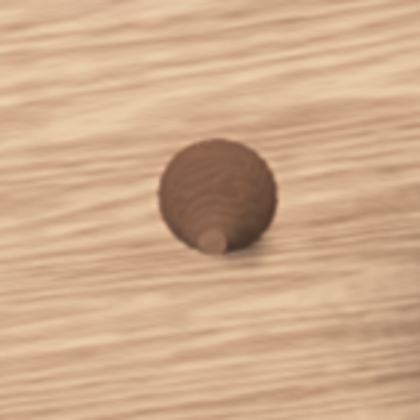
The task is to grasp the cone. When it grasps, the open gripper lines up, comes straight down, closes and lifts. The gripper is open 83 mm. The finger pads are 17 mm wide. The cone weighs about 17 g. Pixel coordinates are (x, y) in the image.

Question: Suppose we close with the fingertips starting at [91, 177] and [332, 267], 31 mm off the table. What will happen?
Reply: It's held firmly, and lifts cleanly.
